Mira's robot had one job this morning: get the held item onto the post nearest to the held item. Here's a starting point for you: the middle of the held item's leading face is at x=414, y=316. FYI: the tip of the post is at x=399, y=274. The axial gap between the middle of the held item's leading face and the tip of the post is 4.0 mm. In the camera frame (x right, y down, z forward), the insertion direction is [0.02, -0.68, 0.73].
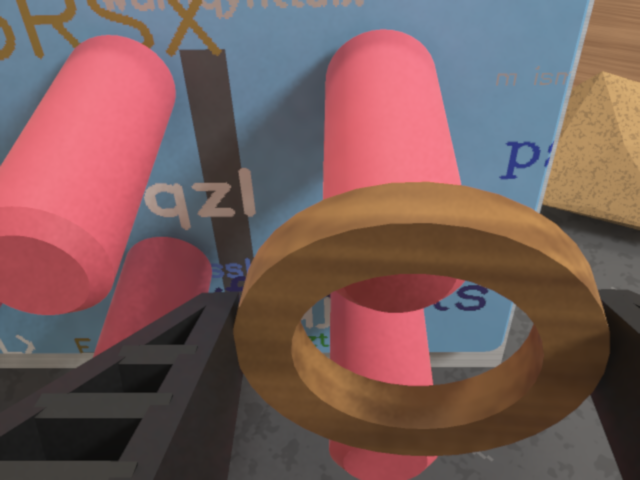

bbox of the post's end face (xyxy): [341, 231, 458, 312]
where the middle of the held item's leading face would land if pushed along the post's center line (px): x=410, y=286
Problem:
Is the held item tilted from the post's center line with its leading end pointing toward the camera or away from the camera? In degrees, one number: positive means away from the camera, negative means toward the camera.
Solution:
1
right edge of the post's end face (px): x=458, y=269
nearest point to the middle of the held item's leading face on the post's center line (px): x=402, y=304
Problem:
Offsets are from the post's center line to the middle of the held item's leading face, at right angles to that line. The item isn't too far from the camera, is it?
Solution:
Yes, it is.
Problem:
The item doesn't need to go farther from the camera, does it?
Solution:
No, it doesn't.
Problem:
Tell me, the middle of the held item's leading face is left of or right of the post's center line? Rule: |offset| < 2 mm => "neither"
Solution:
neither
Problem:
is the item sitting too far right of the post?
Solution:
yes
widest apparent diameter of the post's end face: 117 px
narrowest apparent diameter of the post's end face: 81 px
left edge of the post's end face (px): x=341, y=280
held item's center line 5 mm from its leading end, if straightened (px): x=418, y=357
